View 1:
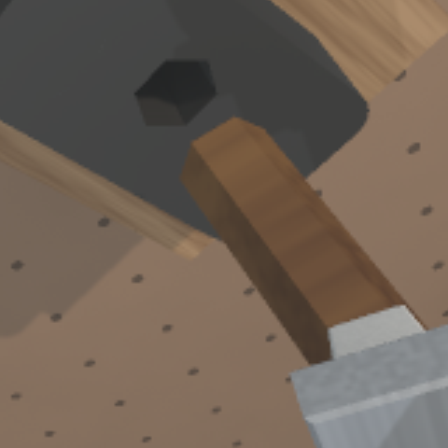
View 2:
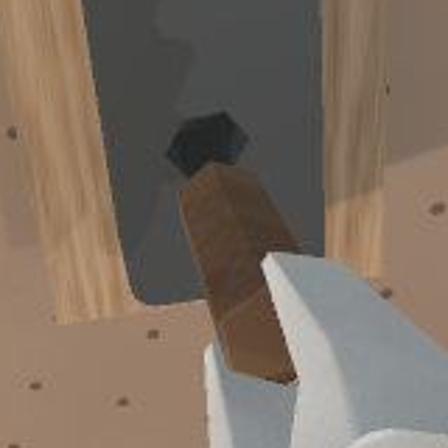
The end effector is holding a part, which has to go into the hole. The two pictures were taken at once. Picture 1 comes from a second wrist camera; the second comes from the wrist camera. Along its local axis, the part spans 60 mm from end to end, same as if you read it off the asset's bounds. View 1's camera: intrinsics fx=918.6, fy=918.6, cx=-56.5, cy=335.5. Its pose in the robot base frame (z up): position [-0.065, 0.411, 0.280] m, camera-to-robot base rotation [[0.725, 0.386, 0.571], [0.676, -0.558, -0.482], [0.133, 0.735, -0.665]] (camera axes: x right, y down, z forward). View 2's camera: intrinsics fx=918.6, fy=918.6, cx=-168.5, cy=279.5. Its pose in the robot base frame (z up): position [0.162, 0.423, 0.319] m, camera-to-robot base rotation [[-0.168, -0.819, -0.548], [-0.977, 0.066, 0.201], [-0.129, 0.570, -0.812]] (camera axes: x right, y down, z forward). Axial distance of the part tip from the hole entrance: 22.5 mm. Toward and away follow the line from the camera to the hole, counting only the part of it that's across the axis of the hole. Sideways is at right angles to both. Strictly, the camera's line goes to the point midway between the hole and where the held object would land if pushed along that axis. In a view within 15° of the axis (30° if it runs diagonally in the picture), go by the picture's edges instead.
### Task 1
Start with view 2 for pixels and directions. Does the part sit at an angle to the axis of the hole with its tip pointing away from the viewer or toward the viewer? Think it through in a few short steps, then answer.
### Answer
Tip at [218, 199]
50 mm back along its center line: [264, 306]
If it were straight, that would be at [283, 353]
The difference has a component of 46.4 px toward the viewer
At about 4.86 px/mm, that's 46.4 / 4.86 = 9.5 mm
Its tail end leans asin(9.5 / 50) = 11° that way, so its tip points away from the viewer
Answer: Away
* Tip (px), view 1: [219, 151]
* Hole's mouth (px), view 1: [176, 93]
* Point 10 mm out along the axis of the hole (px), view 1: [191, 121]
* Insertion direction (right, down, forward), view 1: [-0.13, -0.73, 0.67]
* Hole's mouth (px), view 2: [206, 147]
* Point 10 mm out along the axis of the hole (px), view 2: [216, 168]
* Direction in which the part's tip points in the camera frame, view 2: [0.22, -0.42, 0.88]
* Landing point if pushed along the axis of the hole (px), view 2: [197, 149]
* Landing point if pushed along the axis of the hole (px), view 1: [183, 85]
